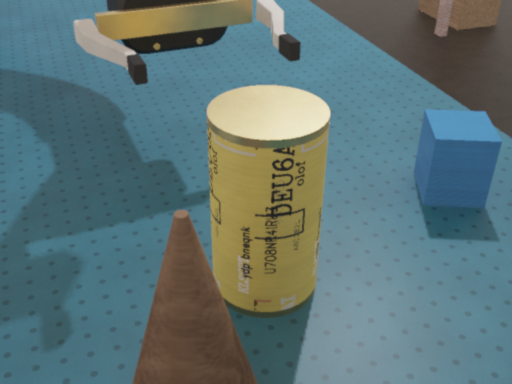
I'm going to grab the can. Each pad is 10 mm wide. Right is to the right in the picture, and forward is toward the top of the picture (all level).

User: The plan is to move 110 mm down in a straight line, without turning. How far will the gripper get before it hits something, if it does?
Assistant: About 95 mm
